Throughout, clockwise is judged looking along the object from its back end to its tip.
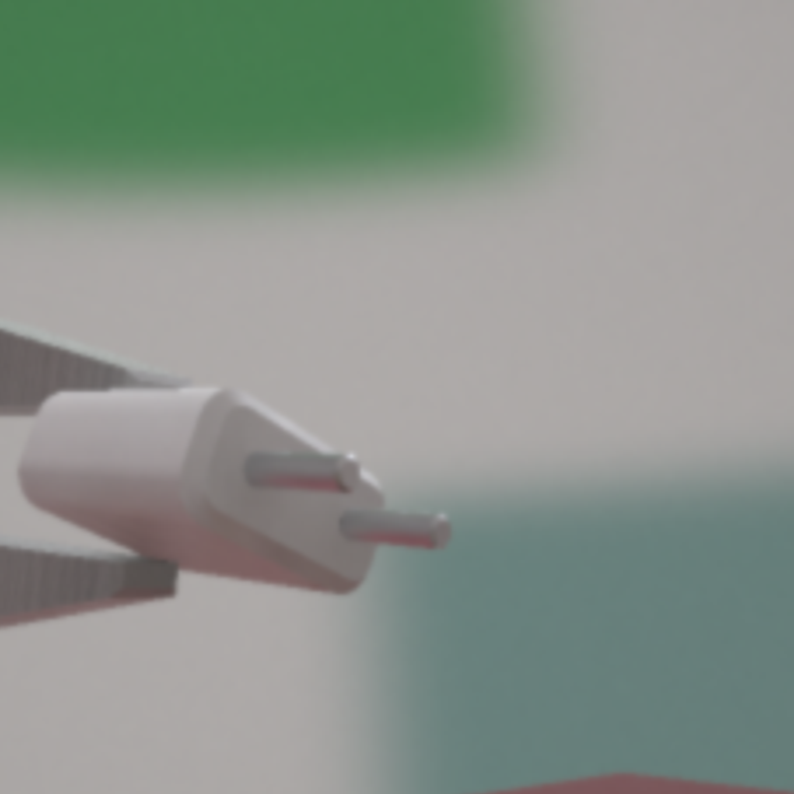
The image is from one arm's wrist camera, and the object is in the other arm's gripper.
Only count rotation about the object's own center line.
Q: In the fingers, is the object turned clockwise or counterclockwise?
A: counterclockwise
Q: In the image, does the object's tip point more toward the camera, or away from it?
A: toward
